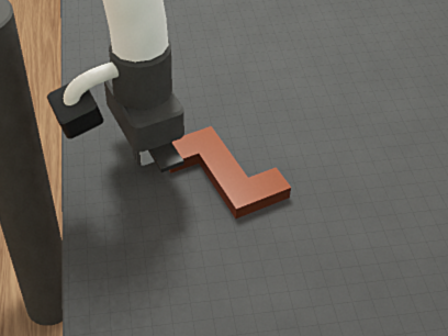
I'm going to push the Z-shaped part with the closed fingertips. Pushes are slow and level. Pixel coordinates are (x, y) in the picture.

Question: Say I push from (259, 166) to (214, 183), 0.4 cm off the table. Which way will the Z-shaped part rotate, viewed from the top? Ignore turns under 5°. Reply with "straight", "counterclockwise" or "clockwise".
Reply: clockwise
